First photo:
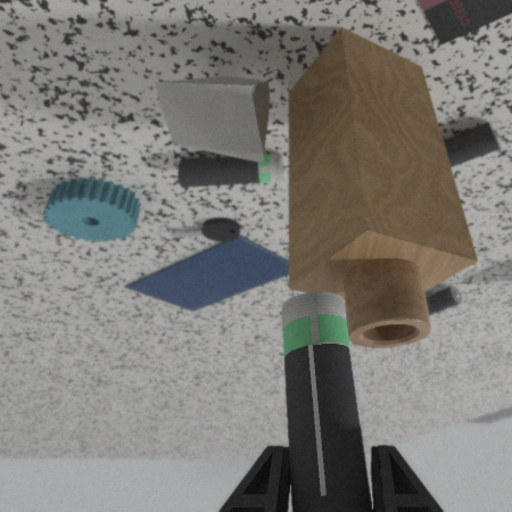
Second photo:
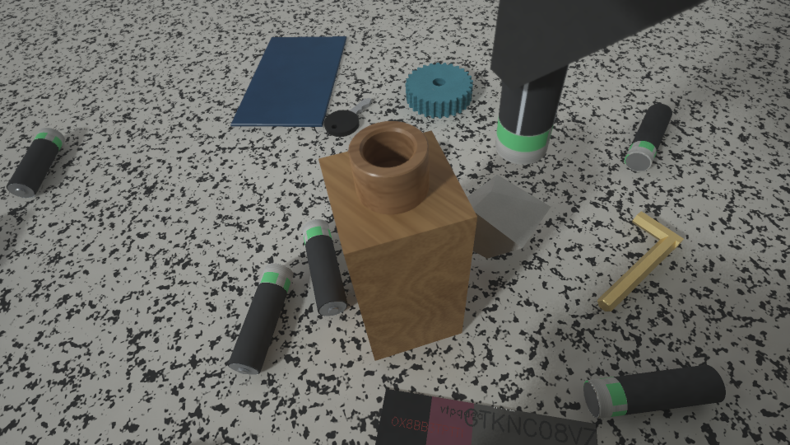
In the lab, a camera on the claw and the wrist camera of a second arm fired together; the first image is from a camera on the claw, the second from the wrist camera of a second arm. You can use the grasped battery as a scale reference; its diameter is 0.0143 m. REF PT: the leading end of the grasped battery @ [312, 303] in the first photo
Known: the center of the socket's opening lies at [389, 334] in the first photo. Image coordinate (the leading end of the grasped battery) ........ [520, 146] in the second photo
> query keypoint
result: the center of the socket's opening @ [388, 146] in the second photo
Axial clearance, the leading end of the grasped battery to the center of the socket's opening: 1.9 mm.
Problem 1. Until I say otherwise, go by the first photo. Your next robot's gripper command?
Swing the grasped battery's tail end 4° to the left, pivoting on its tip. Move the grasped battery 19 mm to the right and 33 mm further from the camera. Then push it straight in.
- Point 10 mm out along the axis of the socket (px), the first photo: [395, 374]
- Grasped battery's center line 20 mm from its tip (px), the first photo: [322, 403]
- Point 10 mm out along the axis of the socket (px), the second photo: [385, 120]
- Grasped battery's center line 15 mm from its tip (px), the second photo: [528, 104]
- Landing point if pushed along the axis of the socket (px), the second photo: [519, 151]
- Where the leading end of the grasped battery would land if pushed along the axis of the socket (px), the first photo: [312, 294]

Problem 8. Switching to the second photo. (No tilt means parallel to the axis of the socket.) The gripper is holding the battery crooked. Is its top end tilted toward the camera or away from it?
toward

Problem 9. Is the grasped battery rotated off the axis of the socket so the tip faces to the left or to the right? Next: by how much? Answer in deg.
2° right
